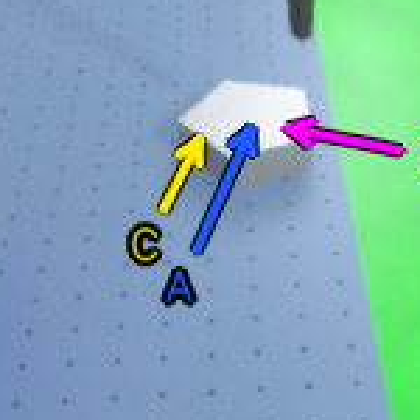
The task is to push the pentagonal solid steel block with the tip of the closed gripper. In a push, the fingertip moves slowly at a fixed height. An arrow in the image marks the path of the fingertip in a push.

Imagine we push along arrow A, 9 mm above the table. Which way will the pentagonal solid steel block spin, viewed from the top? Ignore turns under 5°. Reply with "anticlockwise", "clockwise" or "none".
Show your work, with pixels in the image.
The push goes from [196, 249] to [250, 128].
In the image, it goes mostly up.
The center of mass is at [251, 132].
The push's line passes through the center of mass.
Pushing up, through the center of mass, slides it with almost no turn.
Answer: none
